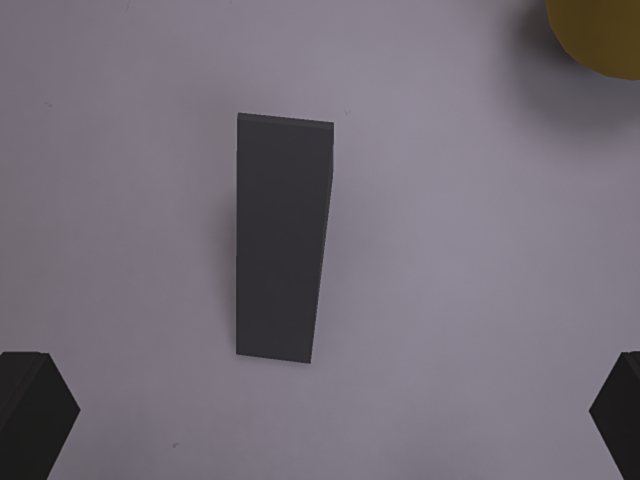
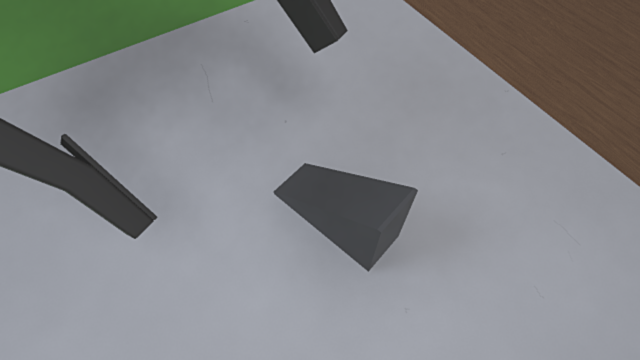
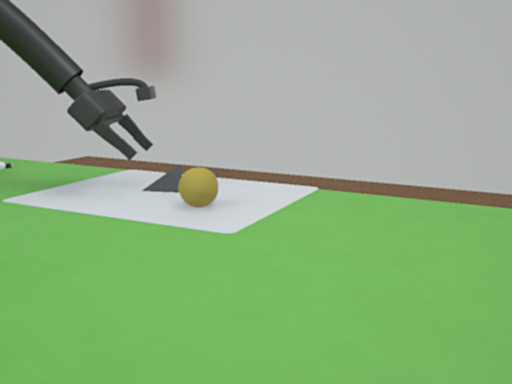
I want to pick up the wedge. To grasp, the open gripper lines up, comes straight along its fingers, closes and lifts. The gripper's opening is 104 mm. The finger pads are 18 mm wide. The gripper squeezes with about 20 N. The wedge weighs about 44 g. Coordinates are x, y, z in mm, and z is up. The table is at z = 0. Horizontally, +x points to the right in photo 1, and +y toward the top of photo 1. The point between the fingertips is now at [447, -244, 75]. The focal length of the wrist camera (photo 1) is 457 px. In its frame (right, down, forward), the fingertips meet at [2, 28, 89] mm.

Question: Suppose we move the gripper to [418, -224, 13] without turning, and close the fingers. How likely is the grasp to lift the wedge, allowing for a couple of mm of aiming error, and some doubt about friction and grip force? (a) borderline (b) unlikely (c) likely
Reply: a
